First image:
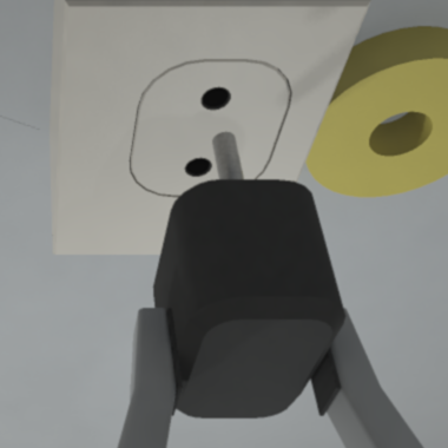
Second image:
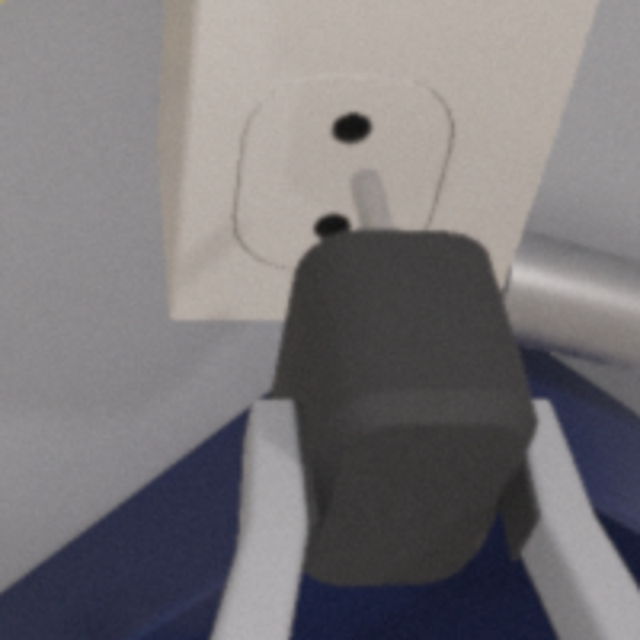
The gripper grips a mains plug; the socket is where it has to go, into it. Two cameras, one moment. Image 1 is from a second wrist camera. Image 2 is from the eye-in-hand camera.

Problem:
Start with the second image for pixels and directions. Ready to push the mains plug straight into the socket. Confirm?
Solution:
Yes. It's lined up and straight, so push it straight in.
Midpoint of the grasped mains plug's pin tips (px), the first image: [213, 173]
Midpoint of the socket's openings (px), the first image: [206, 134]
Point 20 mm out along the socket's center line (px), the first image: [219, 206]
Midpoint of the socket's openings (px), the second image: [341, 179]
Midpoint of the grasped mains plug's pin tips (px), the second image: [353, 230]
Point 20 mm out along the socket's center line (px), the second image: [363, 278]
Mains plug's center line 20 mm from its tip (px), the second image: [377, 338]
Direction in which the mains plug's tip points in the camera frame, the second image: [0.00, -0.79, 0.61]
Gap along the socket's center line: 10.9 mm
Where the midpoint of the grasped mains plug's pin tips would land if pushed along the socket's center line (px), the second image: [341, 178]
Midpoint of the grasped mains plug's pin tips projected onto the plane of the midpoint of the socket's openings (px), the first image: [206, 135]
